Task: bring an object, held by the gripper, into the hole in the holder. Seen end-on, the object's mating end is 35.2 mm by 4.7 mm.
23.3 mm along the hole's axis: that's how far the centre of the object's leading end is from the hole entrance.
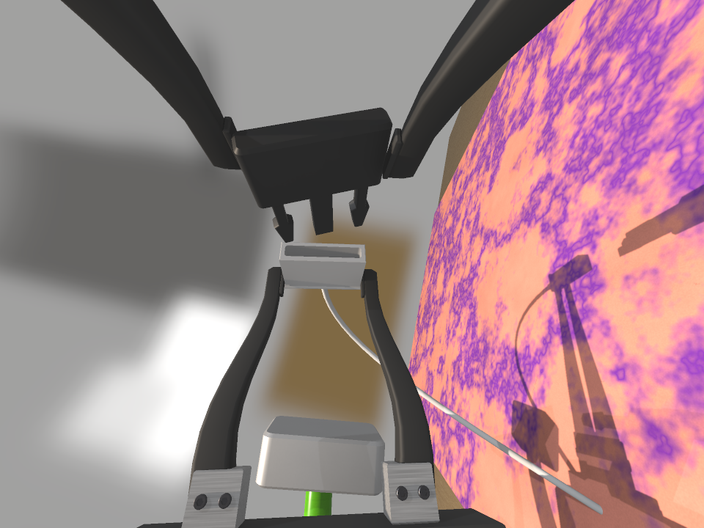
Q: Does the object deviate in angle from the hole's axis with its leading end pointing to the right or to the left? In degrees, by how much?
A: right, 3 degrees
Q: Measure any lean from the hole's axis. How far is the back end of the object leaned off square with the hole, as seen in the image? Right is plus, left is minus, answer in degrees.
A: -3°
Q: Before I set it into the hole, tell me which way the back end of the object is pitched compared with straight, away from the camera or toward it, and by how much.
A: Toward the camera by 7°
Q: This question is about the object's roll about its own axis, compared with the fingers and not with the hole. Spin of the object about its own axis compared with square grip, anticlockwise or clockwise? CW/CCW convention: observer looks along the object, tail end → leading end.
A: anticlockwise
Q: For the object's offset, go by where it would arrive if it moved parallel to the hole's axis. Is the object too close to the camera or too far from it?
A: Too close
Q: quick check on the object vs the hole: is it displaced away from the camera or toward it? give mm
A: toward the camera, 5 mm
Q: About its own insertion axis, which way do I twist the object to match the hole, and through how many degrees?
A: Clockwise, through 15 degrees.
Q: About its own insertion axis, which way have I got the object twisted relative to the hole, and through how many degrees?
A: Counterclockwise, through 15 degrees.
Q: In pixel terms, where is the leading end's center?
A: x=323, y=229
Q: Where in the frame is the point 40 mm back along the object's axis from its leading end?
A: x=316, y=150
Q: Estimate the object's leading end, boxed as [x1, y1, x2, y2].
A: [282, 215, 363, 243]
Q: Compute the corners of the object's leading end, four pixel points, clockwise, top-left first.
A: x=282, y=232, x=359, y=215, x=363, y=225, x=284, y=243
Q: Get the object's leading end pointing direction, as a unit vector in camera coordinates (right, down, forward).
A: [-0.04, 0.40, 0.92]
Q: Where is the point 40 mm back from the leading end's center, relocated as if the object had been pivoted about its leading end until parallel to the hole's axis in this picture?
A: x=324, y=138
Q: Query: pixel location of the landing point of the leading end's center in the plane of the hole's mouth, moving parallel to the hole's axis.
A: x=323, y=259
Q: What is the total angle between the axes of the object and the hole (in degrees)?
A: 8 degrees
